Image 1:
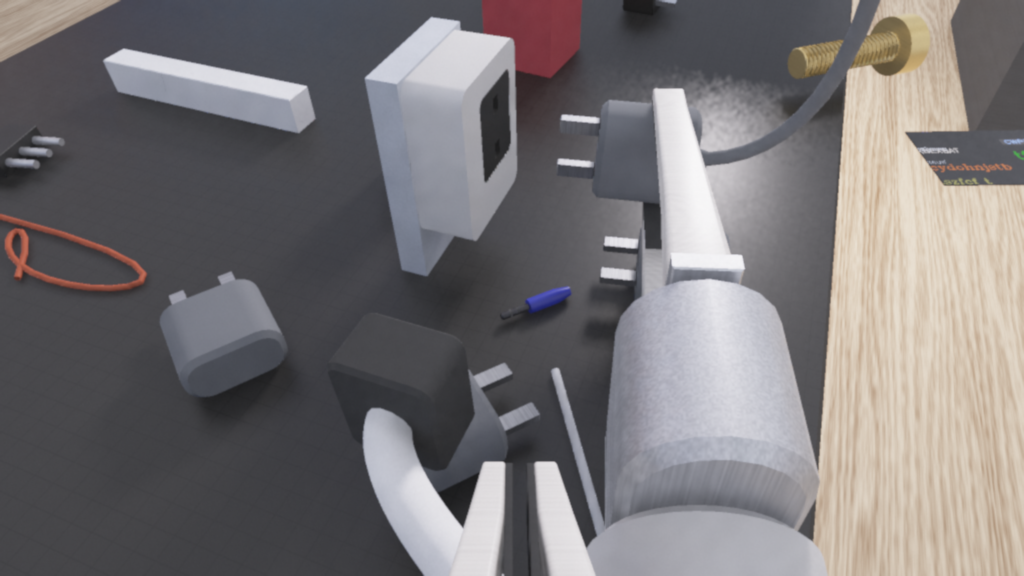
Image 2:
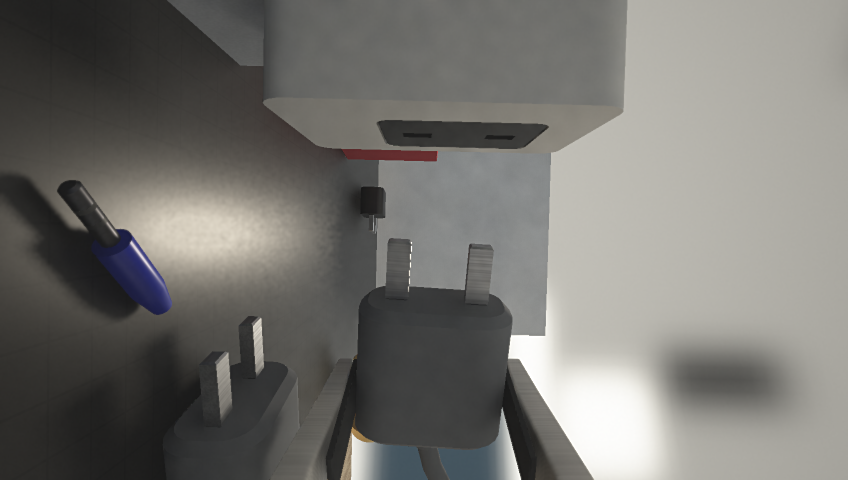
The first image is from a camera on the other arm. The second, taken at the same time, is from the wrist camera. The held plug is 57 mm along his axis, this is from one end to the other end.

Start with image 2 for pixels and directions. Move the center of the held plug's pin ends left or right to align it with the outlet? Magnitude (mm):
4 mm right
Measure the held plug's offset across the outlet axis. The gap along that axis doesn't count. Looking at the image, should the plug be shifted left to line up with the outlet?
No
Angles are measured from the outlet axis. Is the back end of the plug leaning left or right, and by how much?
Left, 3°
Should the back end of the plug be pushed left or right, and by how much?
Right, 3°
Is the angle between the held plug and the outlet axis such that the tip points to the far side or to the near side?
near side
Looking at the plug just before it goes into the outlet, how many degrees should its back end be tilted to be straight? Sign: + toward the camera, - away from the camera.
+13°
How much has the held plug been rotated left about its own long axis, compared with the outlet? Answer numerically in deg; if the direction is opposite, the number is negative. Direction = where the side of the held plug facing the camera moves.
0
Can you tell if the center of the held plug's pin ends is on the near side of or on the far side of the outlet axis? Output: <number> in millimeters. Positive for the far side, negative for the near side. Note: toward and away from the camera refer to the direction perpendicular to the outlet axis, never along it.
0
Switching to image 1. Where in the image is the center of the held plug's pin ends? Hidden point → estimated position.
(558, 146)
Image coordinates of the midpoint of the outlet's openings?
(496, 126)
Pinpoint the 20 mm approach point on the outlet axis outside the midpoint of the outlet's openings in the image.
(539, 134)
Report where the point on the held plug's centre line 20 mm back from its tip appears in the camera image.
(604, 150)
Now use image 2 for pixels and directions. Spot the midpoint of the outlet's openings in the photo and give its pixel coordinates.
(458, 136)
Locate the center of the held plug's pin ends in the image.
(440, 242)
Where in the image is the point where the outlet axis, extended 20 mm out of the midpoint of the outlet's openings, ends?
(456, 211)
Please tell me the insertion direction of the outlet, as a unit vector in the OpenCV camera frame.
[0.03, -1.00, -0.02]
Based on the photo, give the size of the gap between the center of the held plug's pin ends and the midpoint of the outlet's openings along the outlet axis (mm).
29
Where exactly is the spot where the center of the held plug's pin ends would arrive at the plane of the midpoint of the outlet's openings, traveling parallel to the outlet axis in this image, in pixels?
(443, 136)
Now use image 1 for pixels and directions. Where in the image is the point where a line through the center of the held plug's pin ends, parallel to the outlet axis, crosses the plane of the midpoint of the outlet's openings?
(497, 134)
